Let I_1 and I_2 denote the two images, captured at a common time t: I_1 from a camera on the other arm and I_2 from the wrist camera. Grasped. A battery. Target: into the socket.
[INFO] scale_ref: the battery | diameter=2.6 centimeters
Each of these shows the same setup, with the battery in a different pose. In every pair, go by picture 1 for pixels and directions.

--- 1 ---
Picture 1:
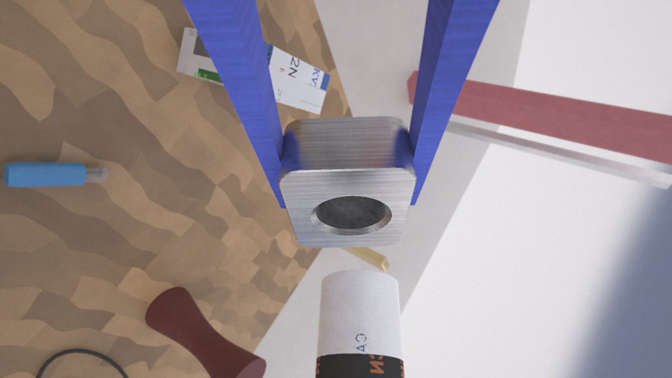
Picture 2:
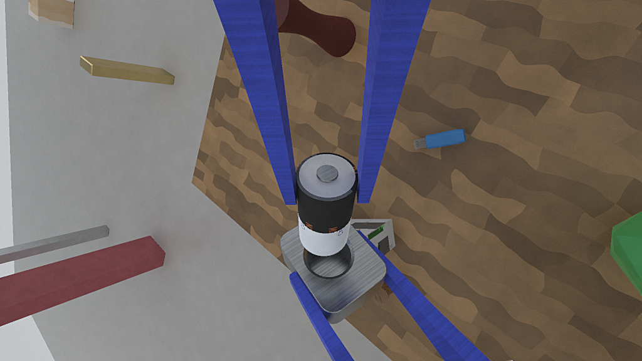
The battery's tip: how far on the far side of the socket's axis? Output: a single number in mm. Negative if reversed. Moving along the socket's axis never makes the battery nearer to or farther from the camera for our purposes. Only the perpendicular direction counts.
1.5
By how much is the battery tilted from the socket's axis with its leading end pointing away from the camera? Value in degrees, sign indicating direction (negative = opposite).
2
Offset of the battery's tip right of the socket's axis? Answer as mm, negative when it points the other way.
2.1
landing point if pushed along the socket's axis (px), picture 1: (356, 219)
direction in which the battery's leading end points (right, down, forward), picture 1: [0.03, -0.81, 0.58]

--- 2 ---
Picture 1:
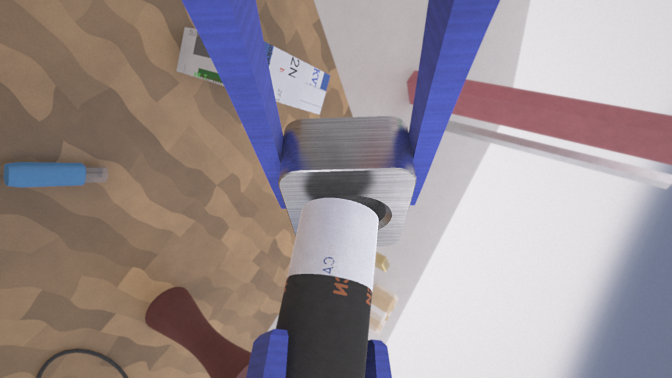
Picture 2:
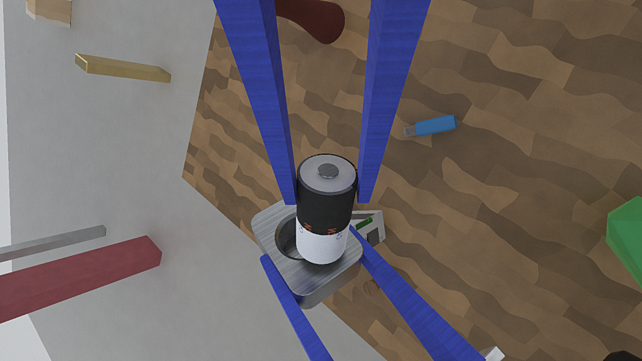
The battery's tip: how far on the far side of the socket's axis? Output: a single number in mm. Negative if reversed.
-13.1
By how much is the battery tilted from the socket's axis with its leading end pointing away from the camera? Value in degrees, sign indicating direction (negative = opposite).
-4
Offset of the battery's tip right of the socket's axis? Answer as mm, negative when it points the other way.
-4.0
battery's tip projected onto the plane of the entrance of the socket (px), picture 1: (339, 199)
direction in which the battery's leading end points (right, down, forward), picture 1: [0.14, -0.86, 0.49]

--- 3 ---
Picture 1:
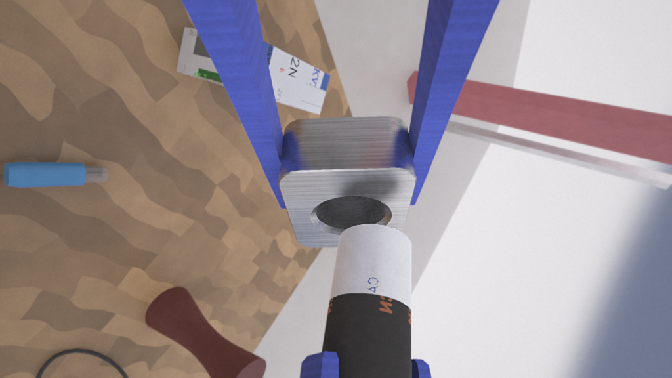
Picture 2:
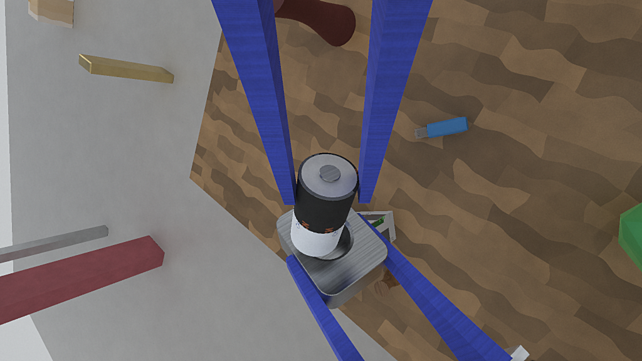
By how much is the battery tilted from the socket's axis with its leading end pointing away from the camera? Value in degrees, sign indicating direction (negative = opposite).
5
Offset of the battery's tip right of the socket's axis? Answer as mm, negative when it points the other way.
8.2
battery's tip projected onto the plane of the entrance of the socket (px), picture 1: (372, 216)
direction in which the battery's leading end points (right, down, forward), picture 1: [0.14, -0.78, 0.62]

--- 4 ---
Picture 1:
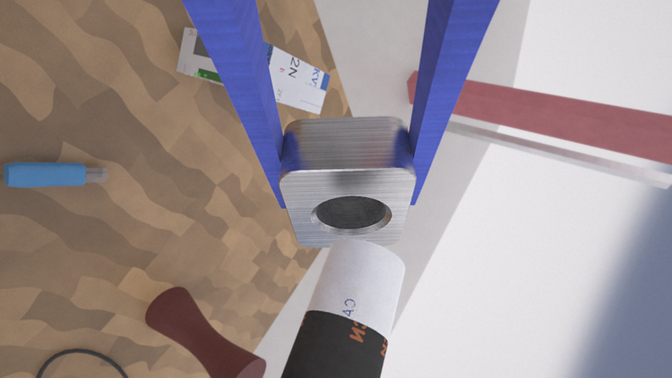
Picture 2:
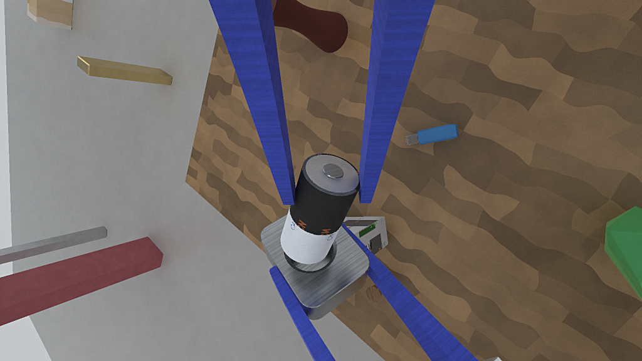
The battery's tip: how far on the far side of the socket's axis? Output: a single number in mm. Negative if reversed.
-4.0
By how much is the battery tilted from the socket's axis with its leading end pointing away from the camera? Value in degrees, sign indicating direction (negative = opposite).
3
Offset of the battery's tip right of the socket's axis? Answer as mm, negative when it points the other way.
5.1
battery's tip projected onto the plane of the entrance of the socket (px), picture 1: (364, 212)
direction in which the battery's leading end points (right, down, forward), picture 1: [0.32, -0.77, 0.55]

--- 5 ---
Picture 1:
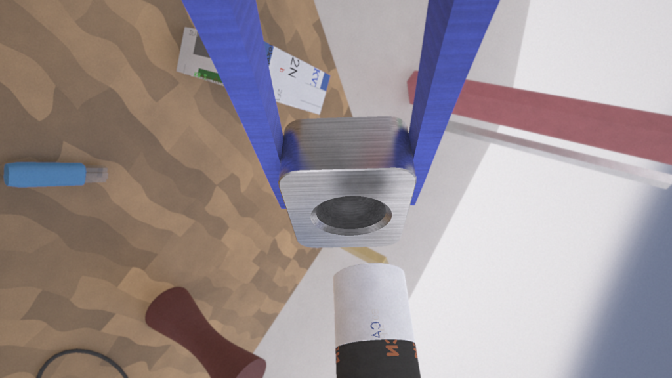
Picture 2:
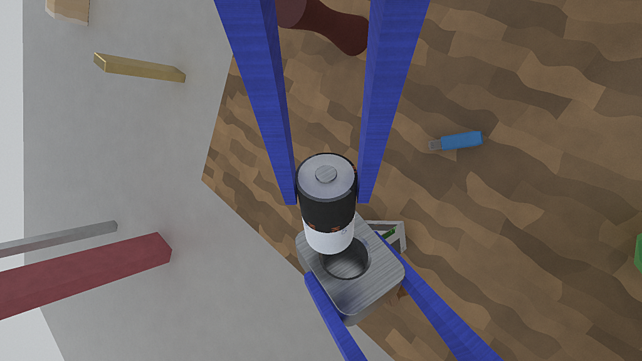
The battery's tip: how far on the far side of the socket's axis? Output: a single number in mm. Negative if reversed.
8.1
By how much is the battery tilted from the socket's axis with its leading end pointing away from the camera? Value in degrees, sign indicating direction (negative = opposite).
1
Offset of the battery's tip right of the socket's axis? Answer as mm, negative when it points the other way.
5.4
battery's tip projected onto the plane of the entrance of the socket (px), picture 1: (365, 226)
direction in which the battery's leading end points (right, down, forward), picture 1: [-0.04, -0.82, 0.57]
